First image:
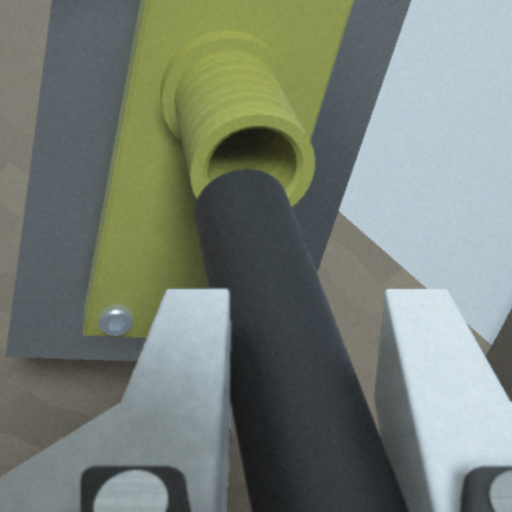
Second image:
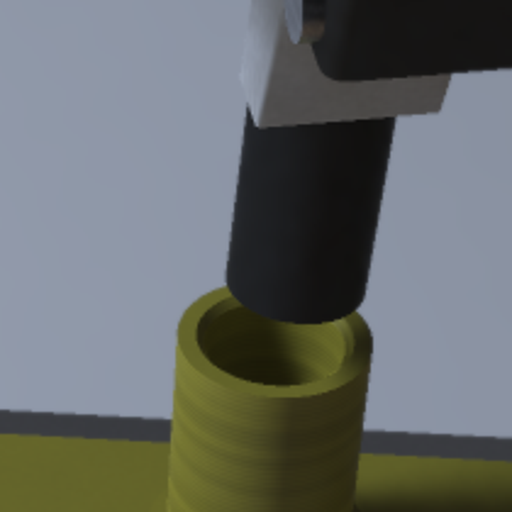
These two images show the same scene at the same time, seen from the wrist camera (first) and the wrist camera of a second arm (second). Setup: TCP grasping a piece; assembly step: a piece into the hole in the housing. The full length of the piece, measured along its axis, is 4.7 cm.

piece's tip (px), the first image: (241, 208)
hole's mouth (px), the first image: (253, 171)
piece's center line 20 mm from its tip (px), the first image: (274, 323)
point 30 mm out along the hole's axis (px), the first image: (309, 322)
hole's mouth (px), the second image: (275, 337)
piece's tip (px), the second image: (295, 282)
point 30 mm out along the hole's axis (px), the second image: (302, 33)
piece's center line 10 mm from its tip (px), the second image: (310, 182)
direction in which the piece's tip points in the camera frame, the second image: [-0.09, 0.72, 0.69]
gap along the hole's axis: 8.0 mm
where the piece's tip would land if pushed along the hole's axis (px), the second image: (288, 358)
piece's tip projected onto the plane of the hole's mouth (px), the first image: (231, 175)
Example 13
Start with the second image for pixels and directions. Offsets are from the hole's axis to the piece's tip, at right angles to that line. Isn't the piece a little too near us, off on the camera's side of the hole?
Yes
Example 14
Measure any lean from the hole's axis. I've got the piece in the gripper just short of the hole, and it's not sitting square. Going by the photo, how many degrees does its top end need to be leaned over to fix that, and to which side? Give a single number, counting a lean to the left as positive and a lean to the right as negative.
3°
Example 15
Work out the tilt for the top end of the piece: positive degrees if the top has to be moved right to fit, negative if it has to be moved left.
-3°
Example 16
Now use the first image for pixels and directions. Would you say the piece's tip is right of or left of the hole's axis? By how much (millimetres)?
3.2 mm left
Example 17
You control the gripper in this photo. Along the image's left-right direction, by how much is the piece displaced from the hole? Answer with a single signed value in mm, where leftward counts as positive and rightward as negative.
+3.2 mm
